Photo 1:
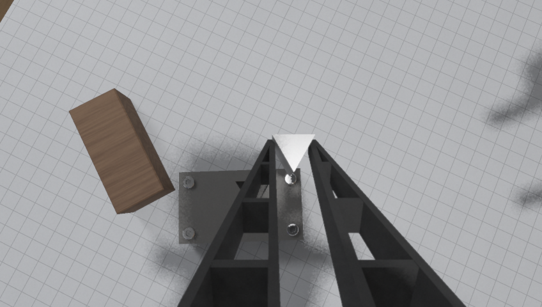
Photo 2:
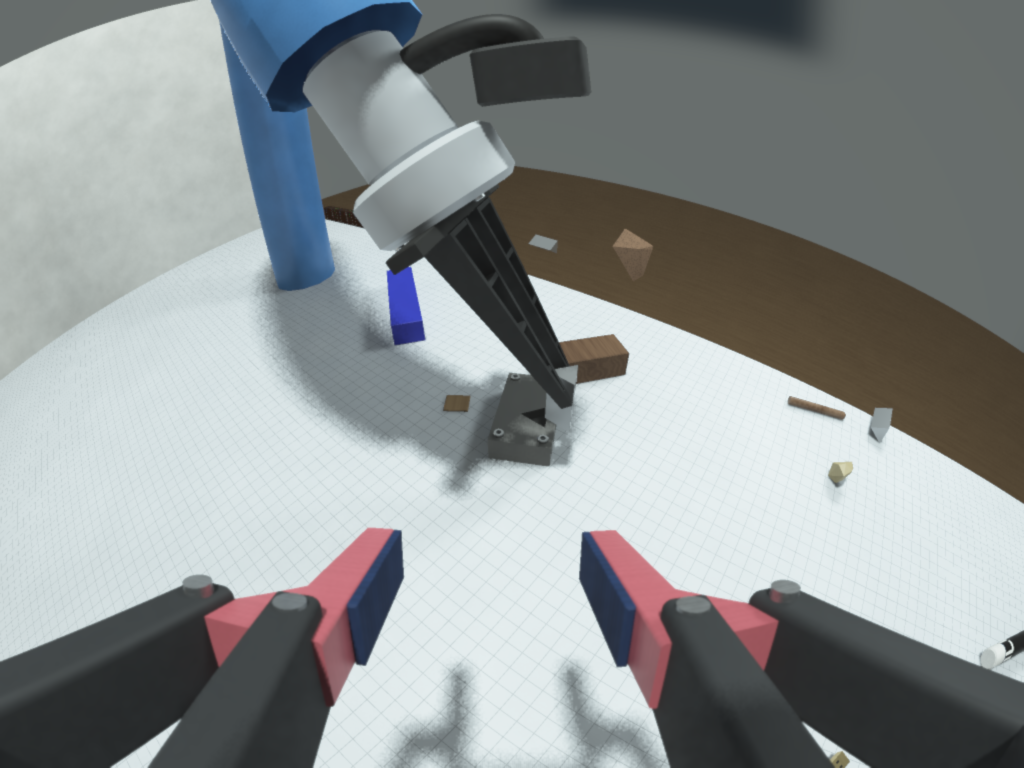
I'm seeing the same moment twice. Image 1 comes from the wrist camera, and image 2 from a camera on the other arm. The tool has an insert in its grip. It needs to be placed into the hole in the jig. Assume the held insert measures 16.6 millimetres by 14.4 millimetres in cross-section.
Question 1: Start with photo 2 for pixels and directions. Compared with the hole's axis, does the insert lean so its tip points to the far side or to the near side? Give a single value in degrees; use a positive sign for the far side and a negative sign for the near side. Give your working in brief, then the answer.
If it were straight, the insert would be seen about 46° from end-on
It's seen about 46° from end-on
Its back end leans 46 - 46 = 0°
=> 0
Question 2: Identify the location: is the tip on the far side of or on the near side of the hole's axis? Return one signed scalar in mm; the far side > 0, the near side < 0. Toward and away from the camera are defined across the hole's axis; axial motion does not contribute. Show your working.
Tip at (562, 420), hole at (538, 415)
Gap along the axis ≈ 16.6 mm
Pushed straight in, it lands at (560, 441)
Its miss has a component of 23.4 px to the near side
Scale that way ≈ 1.2 px/mm
Offset = 23.4 / 1.2 = 19.5 mm
=> -19.5
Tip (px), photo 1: (289, 156)
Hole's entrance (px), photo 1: (253, 191)
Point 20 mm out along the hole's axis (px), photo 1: (251, 190)
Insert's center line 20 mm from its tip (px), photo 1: (291, 151)
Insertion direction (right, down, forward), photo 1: [0.00, 0.13, 0.99]
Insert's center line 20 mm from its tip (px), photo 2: (565, 392)
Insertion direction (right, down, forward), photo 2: [0.01, 0.76, 0.64]
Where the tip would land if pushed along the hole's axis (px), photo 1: (287, 160)
